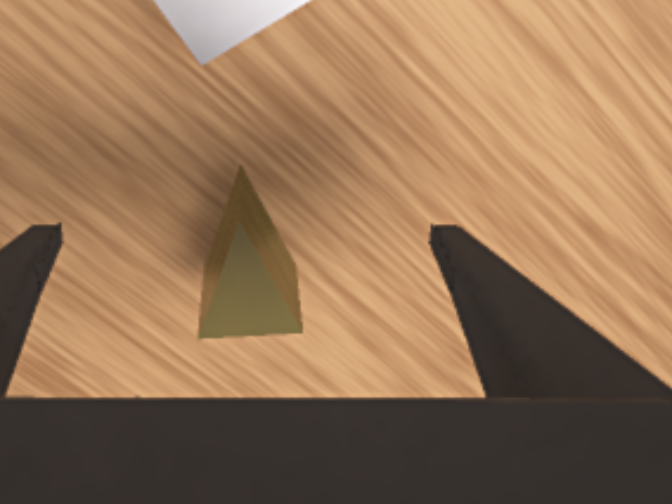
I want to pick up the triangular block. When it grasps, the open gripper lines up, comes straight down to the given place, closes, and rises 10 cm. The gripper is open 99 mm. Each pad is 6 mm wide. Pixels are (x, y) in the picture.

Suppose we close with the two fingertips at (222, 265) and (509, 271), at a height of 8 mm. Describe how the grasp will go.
A finger hits the triangular block on the way in.
